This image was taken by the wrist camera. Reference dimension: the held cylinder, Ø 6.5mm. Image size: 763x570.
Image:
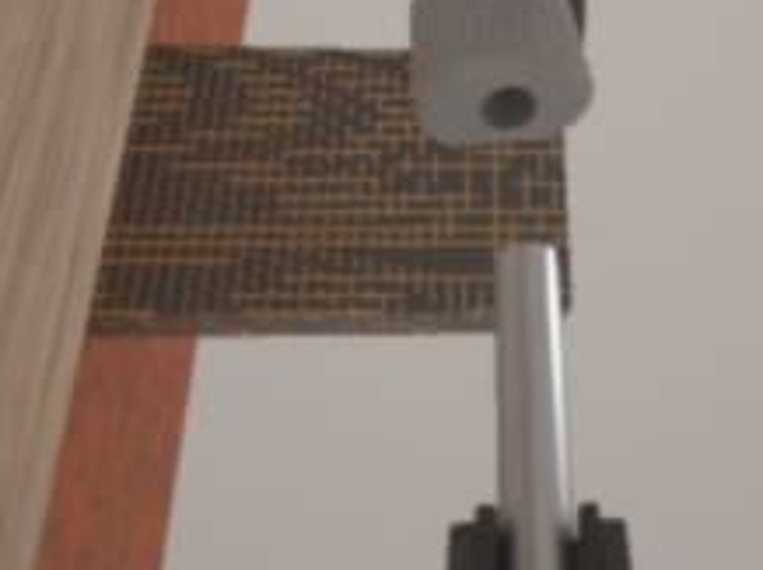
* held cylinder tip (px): (526, 261)
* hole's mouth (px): (509, 108)
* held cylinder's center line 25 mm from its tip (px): (536, 535)
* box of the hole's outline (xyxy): [480, 86, 537, 130]
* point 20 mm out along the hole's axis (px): (533, 230)
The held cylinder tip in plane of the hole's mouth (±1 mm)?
no
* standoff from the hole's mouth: 26.4 mm
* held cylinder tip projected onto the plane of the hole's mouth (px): (494, 91)
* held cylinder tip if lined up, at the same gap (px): (542, 279)
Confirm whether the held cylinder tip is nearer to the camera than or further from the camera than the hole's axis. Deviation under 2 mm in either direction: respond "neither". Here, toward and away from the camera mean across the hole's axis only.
nearer
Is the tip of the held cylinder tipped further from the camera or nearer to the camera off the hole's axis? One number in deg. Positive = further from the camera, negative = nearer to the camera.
-4.2
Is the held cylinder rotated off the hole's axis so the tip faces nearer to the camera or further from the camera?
nearer
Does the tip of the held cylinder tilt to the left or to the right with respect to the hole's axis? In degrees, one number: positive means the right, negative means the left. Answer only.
7.4
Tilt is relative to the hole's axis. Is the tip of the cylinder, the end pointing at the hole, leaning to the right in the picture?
Yes
